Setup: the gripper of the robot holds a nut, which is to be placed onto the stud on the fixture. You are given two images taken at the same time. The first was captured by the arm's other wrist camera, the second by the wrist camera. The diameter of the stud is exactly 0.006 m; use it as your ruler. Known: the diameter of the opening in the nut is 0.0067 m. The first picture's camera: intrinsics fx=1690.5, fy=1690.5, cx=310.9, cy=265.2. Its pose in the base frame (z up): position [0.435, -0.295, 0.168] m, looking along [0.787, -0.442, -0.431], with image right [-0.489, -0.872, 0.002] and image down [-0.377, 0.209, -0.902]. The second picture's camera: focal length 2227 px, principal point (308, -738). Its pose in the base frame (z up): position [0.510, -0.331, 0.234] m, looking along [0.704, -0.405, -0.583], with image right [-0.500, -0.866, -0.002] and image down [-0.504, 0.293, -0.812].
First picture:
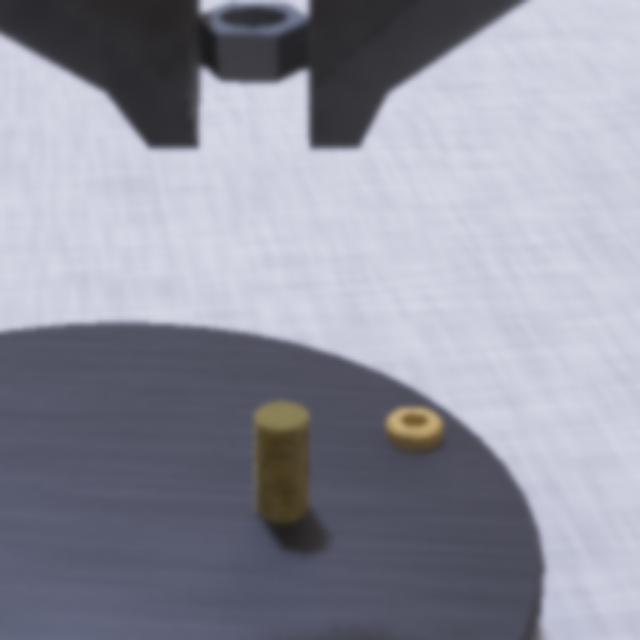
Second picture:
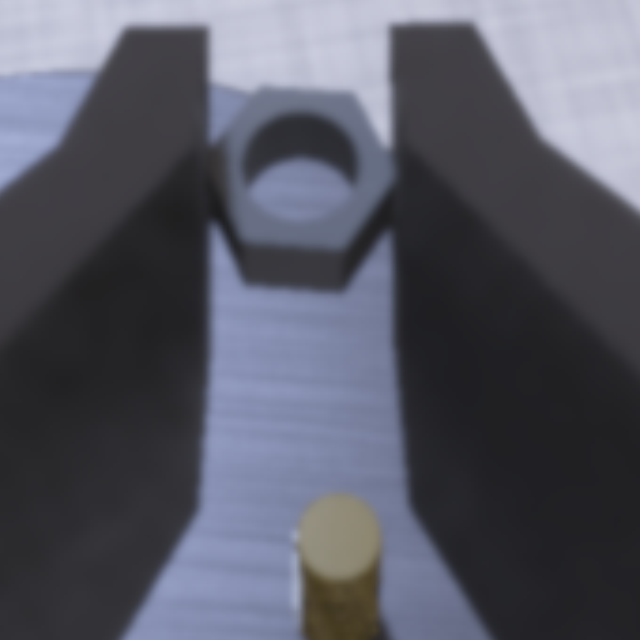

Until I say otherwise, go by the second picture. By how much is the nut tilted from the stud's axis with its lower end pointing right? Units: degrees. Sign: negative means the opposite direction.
0

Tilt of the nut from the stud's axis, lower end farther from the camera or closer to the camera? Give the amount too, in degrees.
Farther, 1°

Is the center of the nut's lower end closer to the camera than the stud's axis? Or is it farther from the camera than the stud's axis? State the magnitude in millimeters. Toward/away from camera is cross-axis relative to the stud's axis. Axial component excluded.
0 mm

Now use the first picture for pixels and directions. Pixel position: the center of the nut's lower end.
(254, 67)

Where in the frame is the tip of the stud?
(281, 414)

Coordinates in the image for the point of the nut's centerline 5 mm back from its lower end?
(253, 17)

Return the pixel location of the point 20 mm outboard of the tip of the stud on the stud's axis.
(280, 243)

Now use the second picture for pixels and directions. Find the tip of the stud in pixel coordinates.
(338, 535)

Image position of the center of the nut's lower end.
(301, 213)

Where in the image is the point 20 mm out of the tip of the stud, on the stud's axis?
(340, 382)

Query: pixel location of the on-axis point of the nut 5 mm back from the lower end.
(300, 165)

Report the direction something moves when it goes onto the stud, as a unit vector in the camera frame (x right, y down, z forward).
[0.00, 0.81, 0.58]

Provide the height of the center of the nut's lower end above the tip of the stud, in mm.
39 mm

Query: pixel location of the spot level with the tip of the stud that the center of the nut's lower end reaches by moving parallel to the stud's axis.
(303, 534)

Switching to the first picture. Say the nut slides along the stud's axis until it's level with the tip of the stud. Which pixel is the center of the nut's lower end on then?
(258, 414)

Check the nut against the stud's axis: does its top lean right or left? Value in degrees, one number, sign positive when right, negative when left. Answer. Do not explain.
0
